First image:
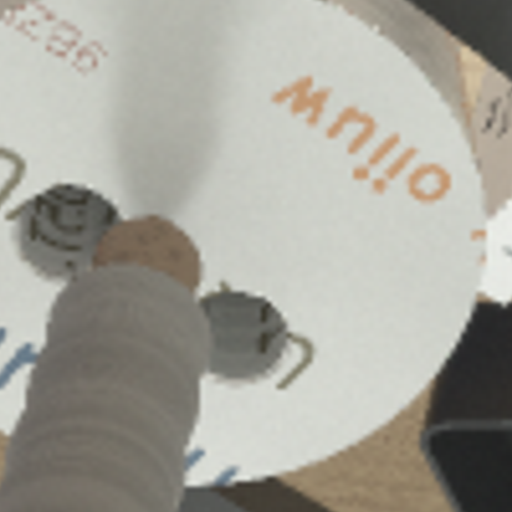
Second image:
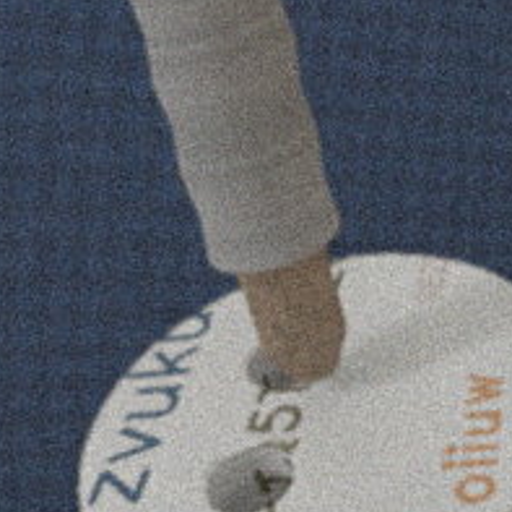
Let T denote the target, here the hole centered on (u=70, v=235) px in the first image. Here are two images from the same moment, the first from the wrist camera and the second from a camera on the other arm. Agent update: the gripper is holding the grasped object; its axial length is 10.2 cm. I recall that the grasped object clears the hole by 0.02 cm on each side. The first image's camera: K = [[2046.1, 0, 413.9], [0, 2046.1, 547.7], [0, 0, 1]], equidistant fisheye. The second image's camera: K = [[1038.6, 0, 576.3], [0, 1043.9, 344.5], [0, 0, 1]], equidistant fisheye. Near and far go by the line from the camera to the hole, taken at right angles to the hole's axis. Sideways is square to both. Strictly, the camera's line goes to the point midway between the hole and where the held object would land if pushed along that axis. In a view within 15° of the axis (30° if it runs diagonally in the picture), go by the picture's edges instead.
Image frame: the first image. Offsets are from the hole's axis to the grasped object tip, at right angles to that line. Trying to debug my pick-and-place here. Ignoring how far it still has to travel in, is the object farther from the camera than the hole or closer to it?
Closer
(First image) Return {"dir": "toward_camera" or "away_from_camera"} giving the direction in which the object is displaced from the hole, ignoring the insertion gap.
{"dir": "toward_camera"}
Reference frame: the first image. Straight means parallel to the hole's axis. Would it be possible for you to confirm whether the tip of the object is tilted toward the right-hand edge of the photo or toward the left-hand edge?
It is tilted toward the right-hand edge.
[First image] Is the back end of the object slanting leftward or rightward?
It slants leftward.
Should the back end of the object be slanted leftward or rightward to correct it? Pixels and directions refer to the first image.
It should be slanted rightward.
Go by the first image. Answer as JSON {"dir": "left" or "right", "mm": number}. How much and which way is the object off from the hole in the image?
{"dir": "right", "mm": 7.6}
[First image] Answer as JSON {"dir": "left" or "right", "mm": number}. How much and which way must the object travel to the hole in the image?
{"dir": "left", "mm": 7.6}
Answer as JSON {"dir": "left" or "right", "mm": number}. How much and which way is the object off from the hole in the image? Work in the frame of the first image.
{"dir": "right", "mm": 7.6}
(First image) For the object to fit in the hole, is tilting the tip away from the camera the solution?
No
